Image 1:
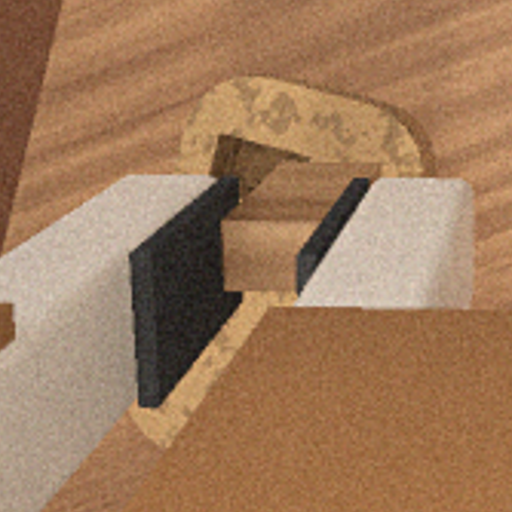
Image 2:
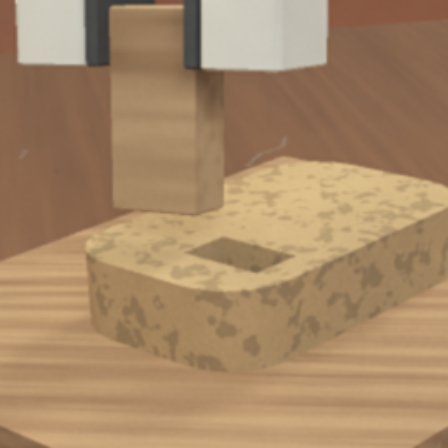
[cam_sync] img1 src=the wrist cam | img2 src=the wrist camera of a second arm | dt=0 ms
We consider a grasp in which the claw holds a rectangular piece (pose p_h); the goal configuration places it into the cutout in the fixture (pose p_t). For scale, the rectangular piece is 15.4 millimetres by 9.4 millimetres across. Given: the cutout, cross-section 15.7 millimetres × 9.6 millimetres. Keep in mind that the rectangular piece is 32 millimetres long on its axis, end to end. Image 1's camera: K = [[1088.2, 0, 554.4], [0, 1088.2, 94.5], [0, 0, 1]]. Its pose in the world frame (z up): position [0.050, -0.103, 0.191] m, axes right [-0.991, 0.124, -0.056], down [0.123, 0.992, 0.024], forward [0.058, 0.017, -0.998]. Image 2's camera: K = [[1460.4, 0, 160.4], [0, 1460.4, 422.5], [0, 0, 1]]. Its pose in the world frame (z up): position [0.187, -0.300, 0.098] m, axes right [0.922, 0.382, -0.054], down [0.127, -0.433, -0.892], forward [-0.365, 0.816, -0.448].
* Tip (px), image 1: [333, 190]
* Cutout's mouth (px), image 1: [257, 173]
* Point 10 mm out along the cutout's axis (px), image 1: [236, 179]
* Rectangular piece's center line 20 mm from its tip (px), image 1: [303, 229]
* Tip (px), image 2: [168, 208]
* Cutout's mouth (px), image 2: [239, 254]
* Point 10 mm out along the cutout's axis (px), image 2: [237, 194]
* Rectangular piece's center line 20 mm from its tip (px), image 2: [167, 83]
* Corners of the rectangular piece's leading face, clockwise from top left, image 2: [113, 209], [143, 201], [223, 208], [195, 216]
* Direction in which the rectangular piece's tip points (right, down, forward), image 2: [0.01, 0.95, 0.30]
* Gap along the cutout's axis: 5.3 mm
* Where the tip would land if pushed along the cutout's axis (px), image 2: [170, 239]
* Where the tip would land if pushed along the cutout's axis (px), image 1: [341, 186]
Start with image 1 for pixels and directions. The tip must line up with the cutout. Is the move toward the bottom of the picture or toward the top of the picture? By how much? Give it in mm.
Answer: Up, 6.6 mm
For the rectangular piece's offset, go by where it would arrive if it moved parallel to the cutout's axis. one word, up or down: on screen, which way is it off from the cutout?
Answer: down
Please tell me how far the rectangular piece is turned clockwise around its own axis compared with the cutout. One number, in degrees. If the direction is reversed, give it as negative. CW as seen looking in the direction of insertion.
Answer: -14
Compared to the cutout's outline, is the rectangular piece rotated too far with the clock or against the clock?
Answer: against
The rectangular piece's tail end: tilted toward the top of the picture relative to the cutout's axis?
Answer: No
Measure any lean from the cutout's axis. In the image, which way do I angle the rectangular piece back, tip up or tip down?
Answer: Tip down
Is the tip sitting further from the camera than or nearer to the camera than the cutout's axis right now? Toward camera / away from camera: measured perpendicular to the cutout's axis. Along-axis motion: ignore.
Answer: Nearer
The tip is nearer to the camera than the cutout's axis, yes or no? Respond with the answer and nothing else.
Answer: Yes
